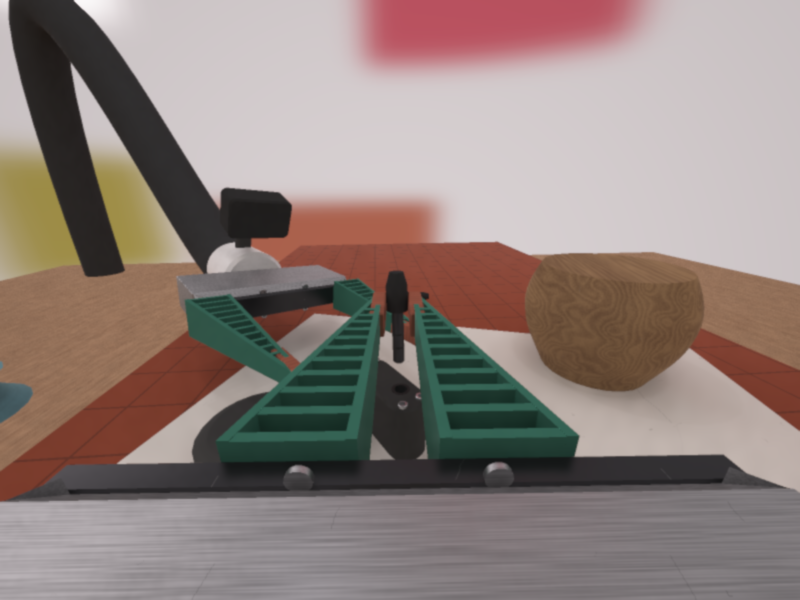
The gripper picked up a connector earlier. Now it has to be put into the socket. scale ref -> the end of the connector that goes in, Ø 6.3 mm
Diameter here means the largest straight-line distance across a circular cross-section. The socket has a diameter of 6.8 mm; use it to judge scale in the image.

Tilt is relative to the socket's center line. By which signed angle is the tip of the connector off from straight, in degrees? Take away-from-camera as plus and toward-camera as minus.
-4°
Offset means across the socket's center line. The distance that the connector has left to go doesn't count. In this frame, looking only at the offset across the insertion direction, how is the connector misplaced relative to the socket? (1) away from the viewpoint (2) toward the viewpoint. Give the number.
1
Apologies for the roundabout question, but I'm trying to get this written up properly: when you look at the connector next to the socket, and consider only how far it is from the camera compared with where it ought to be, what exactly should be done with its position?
Move it closer to the camera
